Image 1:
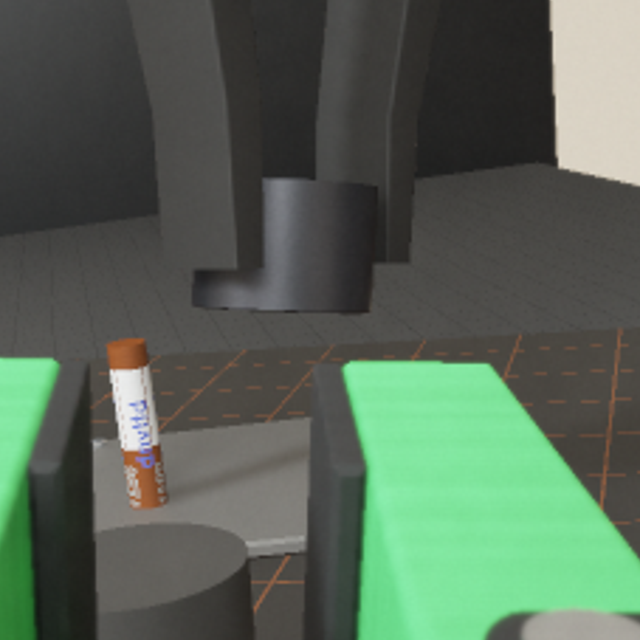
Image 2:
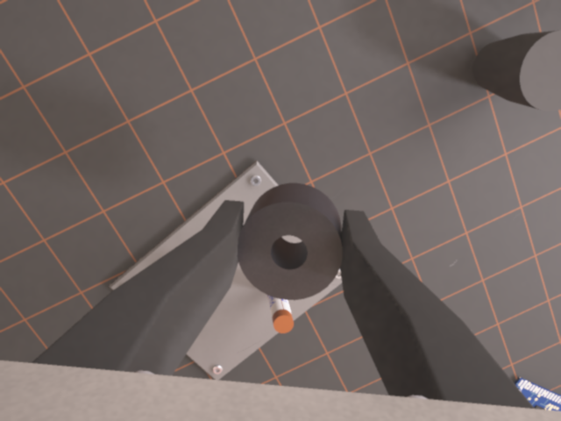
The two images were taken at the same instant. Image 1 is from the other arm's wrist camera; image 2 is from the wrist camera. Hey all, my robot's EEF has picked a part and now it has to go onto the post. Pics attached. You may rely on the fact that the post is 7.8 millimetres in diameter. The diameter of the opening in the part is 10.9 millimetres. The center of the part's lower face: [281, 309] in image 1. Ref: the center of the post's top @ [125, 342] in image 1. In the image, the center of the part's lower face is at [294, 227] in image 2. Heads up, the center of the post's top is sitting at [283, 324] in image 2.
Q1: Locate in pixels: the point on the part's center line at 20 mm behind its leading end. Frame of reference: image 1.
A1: [286, 191]
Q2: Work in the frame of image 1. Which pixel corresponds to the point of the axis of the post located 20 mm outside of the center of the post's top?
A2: [111, 240]
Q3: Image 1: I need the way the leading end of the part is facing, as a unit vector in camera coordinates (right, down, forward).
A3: [-0.03, 0.99, 0.17]
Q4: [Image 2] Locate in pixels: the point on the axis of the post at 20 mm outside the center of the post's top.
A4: [291, 356]
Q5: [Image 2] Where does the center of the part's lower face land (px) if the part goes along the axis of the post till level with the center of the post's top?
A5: [290, 219]
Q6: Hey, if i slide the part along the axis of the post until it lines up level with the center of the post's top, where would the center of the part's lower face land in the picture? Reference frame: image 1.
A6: [286, 357]
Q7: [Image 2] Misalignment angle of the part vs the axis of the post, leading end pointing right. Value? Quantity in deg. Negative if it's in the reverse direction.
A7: +12
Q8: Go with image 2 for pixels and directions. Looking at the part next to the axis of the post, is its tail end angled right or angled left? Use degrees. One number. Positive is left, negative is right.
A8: +12
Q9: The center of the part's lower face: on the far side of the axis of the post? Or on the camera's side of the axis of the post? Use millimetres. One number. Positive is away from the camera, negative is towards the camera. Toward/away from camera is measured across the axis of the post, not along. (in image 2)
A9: -40.0
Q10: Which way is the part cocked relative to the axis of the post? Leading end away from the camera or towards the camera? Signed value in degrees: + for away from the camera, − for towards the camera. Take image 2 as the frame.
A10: +4
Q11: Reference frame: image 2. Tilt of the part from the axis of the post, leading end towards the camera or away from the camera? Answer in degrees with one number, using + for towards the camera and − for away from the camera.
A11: -4
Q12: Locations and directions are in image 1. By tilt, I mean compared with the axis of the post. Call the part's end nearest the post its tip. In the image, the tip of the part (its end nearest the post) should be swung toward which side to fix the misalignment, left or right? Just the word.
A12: right
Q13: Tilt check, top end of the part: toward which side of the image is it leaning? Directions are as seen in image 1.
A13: Right
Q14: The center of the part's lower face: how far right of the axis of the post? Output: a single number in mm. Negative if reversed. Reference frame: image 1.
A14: +29.1
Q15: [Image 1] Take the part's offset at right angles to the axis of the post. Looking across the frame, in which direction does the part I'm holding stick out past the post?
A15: To the right.
